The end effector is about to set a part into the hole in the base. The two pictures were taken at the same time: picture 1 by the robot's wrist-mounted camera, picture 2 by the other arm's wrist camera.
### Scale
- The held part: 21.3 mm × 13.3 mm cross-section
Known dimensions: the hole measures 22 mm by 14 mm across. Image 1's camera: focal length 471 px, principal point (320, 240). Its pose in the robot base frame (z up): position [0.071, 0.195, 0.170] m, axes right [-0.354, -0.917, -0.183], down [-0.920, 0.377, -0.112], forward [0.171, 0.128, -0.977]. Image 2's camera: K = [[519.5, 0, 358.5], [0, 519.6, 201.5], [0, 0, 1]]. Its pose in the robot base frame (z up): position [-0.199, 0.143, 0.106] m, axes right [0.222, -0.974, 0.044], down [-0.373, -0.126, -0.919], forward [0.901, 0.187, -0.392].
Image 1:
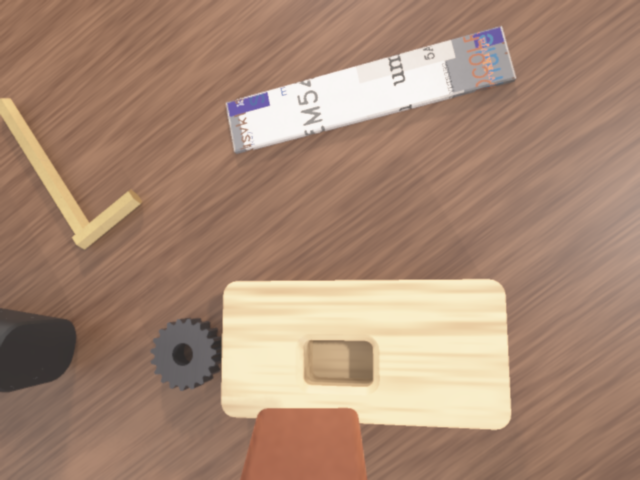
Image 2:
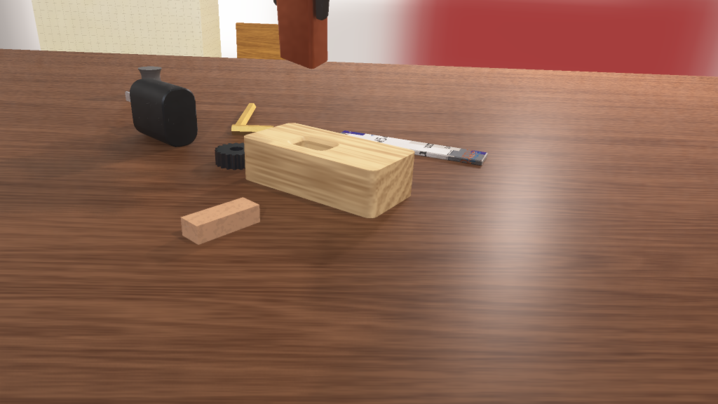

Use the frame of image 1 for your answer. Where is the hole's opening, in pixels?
(336, 364)
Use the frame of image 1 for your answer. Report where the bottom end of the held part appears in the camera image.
(308, 436)
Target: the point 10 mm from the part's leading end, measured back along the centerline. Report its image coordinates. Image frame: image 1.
(306, 466)
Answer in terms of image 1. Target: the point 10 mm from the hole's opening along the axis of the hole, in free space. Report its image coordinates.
(331, 369)
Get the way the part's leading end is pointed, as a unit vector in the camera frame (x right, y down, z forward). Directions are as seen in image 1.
[0.01, -0.16, 0.99]
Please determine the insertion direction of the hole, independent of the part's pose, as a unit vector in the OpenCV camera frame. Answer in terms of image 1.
[0.18, 0.11, 0.98]
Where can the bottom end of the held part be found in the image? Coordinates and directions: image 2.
(304, 58)
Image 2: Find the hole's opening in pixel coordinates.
(313, 143)
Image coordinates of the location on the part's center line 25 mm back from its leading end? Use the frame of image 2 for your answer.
(301, 7)
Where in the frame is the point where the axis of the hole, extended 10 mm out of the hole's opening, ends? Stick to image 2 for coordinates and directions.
(313, 124)
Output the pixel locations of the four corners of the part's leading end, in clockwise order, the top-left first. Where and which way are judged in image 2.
(278, 57), (296, 47), (329, 60), (312, 70)
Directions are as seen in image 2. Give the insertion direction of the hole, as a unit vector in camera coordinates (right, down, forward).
[-0.04, 0.92, 0.39]
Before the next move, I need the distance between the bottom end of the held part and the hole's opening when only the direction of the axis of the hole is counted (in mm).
45 mm
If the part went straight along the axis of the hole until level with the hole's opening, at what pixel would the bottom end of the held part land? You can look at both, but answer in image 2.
(303, 146)
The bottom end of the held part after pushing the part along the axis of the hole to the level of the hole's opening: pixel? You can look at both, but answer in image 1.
(338, 392)
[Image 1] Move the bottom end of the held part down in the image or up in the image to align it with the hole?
Up
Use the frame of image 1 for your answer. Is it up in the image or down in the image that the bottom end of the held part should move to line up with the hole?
Up
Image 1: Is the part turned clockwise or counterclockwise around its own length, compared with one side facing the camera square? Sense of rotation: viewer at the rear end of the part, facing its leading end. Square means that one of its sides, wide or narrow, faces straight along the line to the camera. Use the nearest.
Counterclockwise
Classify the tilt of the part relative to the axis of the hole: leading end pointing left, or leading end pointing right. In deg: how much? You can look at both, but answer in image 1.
Left, 10°
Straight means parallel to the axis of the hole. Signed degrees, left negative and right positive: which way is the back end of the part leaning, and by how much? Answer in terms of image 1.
+10°
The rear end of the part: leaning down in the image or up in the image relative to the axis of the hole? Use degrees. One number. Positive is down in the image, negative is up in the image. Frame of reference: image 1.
+15
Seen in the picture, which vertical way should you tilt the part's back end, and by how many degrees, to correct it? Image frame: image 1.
Up, 15°
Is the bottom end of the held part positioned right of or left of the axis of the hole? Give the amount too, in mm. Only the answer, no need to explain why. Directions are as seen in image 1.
Right, 1 mm
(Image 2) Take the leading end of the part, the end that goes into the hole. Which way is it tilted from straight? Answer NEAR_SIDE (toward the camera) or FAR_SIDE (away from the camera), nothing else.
FAR_SIDE
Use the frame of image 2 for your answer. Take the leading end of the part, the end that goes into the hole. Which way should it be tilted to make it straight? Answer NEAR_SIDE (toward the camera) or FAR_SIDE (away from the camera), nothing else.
NEAR_SIDE
